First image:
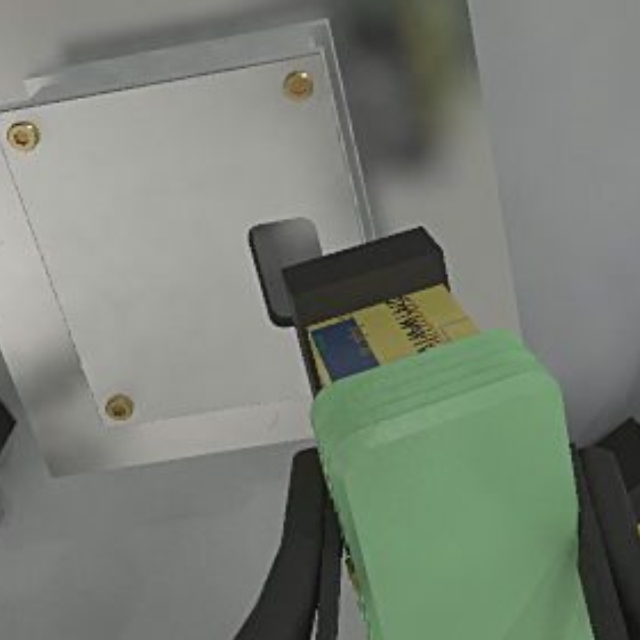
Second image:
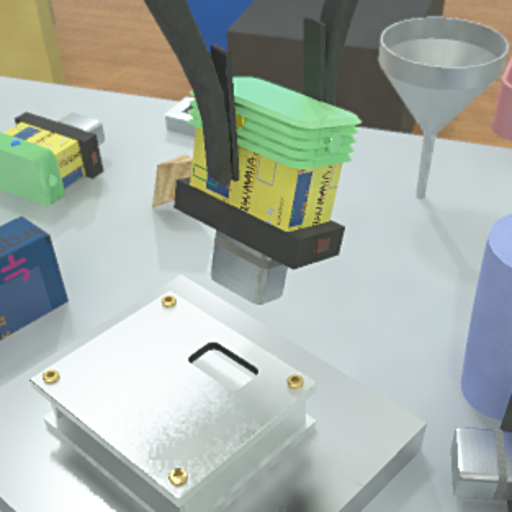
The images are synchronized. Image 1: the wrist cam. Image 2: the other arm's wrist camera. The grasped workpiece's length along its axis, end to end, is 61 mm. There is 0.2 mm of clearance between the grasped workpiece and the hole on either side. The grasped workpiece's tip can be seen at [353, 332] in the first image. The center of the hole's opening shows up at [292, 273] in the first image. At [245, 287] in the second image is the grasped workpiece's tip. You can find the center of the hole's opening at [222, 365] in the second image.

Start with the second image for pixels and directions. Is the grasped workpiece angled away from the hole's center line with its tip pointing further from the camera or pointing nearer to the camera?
Nearer
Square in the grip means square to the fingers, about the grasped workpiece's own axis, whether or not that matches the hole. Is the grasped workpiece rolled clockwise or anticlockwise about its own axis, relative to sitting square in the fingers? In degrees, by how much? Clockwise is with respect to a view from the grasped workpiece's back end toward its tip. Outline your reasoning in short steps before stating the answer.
Across its tip, its midline runs from [221, 274] to [271, 301]
Square in the fingers, that would run from [226, 273] to [266, 302]
So it's rolled about 11° anticlockwise
Answer: Anticlockwise, 11 degrees
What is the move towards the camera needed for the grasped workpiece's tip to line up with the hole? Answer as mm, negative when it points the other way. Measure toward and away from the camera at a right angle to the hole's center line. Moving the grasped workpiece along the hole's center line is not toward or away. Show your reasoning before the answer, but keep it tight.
The second image: tip at [245, 287], hole at [222, 365]
The first image: tip at [353, 332], hole at [292, 273]
Let g be the gap along the axis, d the offset away from the second image's camera, and s the offset to the right in the second image
s ≈ 9.7 mm
In the second image it looks 25.2 mm out along the axis: 0.71 g + 0.7 d - 0.02 s = 25.2
In the first image it looks 8.4 mm out along the axis: 0.5 g - 0.81 d + 0.31 s = 8.4
Solving: g = 26.3 mm, d = 9.6 mm
Answer: 9.6
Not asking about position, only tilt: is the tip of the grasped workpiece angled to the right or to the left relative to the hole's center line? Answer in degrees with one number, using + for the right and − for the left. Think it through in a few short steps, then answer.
Tip at [245, 287]
50 mm back along its center line: [269, 136]
If it were straight, that would be at [238, 149]
The difference has a component of 33.4 px to the right
At about 3.44 px/mm, that's 33.4 / 3.44 = 9.7 mm
Its back end leans asin(9.7 / 50) = 11° that way, so its tip points to the left
Answer: -11
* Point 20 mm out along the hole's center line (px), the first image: [282, 327]
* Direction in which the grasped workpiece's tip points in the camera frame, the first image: [-0.28, -0.29, 0.91]
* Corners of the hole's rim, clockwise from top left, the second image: [184, 359], [212, 339], [262, 371], [233, 393]
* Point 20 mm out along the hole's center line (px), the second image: [219, 322]
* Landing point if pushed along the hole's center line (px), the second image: [248, 344]
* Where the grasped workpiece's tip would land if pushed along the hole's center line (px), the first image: [357, 260]
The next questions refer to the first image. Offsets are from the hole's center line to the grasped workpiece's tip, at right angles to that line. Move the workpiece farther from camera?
Yes
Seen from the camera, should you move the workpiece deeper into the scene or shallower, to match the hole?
Deeper
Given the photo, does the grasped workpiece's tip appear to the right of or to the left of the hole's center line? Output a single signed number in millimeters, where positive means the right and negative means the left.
12.8
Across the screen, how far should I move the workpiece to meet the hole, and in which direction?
12.8 mm to the left
